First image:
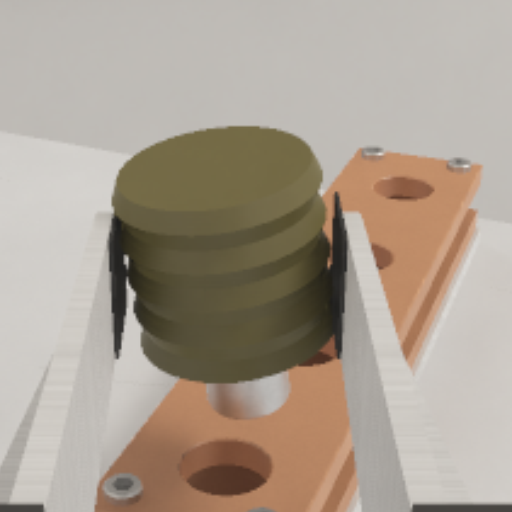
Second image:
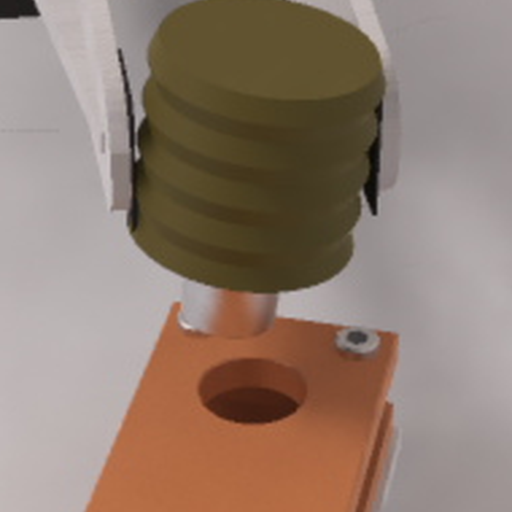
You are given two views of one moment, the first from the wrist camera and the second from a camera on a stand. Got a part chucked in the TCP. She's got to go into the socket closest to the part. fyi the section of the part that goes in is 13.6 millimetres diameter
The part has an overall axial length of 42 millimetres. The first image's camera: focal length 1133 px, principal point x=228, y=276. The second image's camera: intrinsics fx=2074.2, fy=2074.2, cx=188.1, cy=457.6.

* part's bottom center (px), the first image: x=249, y=395
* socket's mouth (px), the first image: x=226, y=465
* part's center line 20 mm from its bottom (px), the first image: x=233, y=291
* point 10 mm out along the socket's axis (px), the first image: x=226, y=417
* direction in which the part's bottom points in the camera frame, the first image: [0.13, 0.86, 0.49]
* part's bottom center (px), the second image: x=227, y=313
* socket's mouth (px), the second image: x=252, y=389
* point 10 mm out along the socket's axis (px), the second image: x=253, y=334
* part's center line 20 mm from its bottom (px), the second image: x=246, y=190
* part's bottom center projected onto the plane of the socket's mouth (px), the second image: x=226, y=391
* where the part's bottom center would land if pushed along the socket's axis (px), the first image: x=248, y=465
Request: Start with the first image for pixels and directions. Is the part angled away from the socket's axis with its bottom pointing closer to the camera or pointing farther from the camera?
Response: farther
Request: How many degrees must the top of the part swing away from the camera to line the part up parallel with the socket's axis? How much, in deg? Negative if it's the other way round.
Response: 2
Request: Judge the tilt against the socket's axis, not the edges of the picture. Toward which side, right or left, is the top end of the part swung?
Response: left
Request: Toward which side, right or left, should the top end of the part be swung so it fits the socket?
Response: right
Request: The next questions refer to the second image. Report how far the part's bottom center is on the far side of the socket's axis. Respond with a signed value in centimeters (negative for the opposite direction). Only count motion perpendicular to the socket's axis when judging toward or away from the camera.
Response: -0.07
